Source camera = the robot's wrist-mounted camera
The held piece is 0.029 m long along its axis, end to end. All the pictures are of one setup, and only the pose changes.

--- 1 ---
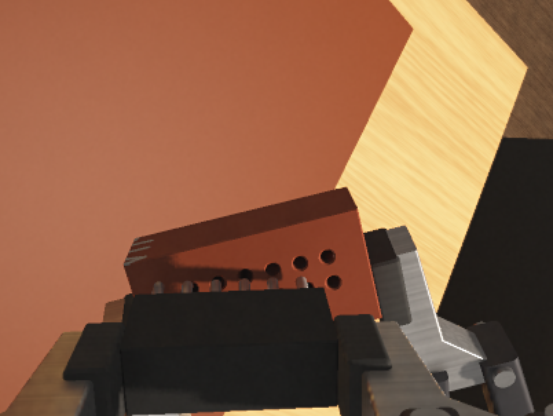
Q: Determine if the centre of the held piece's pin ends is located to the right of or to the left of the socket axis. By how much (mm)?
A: left, 5.7 mm

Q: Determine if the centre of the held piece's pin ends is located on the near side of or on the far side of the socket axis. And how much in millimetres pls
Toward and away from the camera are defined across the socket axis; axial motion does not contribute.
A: far side, 1.3 mm

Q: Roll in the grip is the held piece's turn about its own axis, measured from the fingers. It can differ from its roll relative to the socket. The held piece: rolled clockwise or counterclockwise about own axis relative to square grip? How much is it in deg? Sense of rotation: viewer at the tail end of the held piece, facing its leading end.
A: 0.0°
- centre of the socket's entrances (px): (262, 286)
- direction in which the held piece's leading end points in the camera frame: [-0.04, -0.33, 0.94]

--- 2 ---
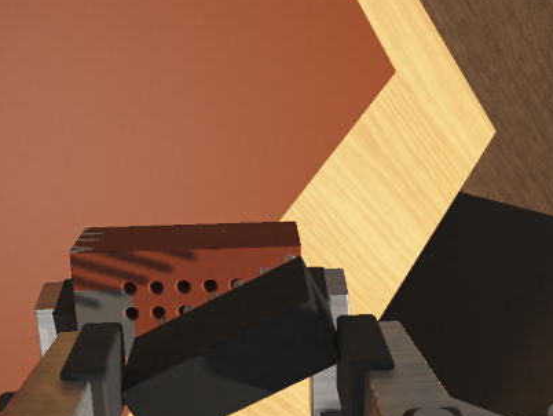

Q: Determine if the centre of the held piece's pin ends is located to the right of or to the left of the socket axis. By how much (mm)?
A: right, 6.7 mm

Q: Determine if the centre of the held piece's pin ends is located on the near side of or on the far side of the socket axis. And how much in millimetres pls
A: near side, 3.0 mm

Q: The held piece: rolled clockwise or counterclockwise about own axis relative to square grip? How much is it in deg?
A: counterclockwise, 26.0°
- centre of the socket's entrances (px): (197, 299)
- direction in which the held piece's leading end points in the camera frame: [-0.02, -0.28, 0.96]

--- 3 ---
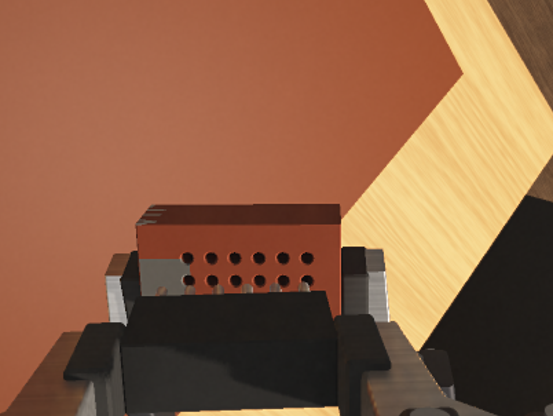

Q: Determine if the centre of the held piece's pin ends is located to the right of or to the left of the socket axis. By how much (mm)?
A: left, 0.8 mm

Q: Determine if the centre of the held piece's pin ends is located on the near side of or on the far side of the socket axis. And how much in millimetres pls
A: near side, 2.7 mm

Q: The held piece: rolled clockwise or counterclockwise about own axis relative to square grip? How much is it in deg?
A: 0.0°
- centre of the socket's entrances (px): (246, 269)
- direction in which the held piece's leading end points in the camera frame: [-0.02, -0.28, 0.96]

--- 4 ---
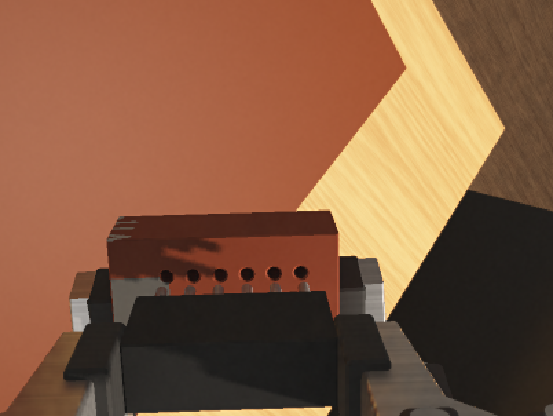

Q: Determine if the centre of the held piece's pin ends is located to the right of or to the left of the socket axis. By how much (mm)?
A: 0.0 mm

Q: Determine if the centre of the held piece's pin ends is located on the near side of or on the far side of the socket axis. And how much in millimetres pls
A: 0.0 mm

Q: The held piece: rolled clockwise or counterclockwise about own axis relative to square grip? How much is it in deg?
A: 0.0°
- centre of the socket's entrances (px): (233, 287)
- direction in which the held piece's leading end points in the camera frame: [-0.02, -0.28, 0.96]

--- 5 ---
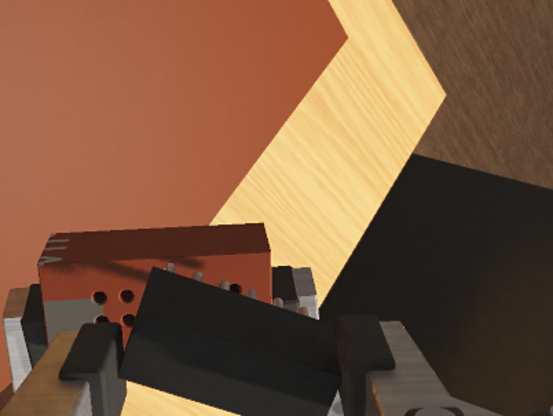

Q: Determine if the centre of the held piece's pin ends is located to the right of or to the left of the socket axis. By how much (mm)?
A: right, 12.1 mm

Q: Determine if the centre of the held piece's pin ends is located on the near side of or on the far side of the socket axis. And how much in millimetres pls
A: near side, 4.1 mm

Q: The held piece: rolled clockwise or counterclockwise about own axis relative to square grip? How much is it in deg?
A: clockwise, 21.1°
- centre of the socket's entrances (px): (167, 306)
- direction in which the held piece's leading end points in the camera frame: [-0.02, -0.28, 0.96]

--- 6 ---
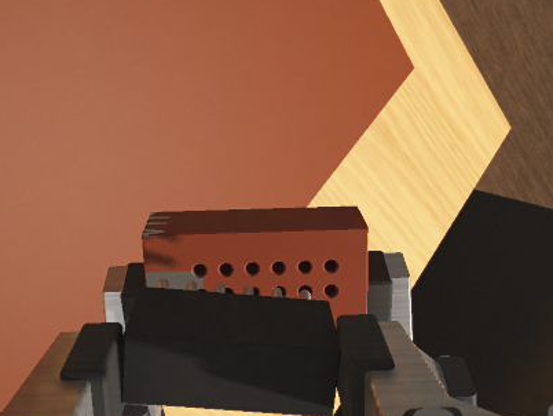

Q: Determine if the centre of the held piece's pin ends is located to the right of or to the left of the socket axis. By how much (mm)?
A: left, 6.1 mm

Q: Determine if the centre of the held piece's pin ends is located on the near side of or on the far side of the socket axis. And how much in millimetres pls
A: near side, 0.2 mm

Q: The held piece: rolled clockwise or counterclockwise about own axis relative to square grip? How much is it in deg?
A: clockwise, 6.7°
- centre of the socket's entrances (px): (265, 280)
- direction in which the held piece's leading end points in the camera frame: [-0.02, -0.28, 0.96]

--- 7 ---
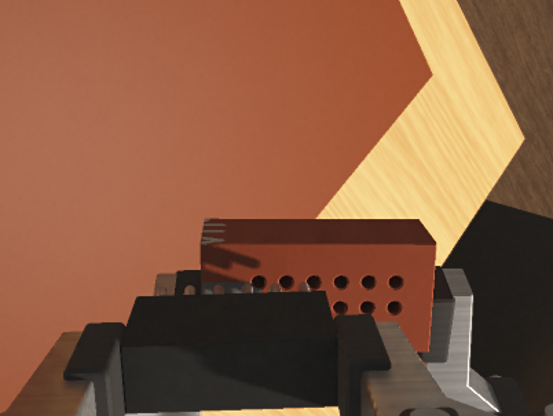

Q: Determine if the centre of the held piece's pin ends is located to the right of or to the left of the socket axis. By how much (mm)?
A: left, 17.1 mm

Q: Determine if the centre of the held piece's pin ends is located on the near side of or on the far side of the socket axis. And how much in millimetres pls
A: near side, 2.3 mm

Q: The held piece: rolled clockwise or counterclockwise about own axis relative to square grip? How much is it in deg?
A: 0.0°
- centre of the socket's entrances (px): (326, 295)
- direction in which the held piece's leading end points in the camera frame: [-0.02, -0.28, 0.96]

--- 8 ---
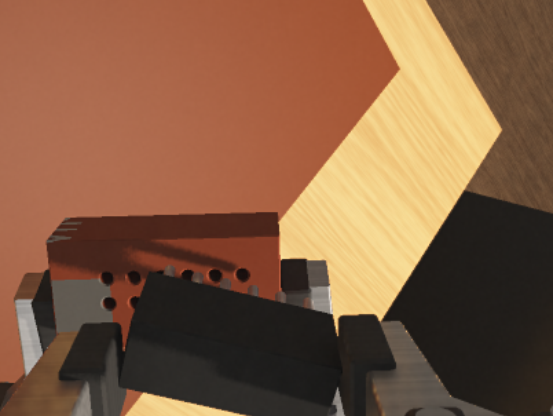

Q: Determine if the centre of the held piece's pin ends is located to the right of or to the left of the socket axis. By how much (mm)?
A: right, 11.4 mm

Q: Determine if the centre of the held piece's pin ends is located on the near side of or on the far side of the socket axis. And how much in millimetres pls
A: near side, 2.7 mm

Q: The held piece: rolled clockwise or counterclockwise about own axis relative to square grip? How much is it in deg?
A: clockwise, 15.7°
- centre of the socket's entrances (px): (175, 289)
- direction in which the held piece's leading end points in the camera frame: [0.00, -0.31, 0.95]
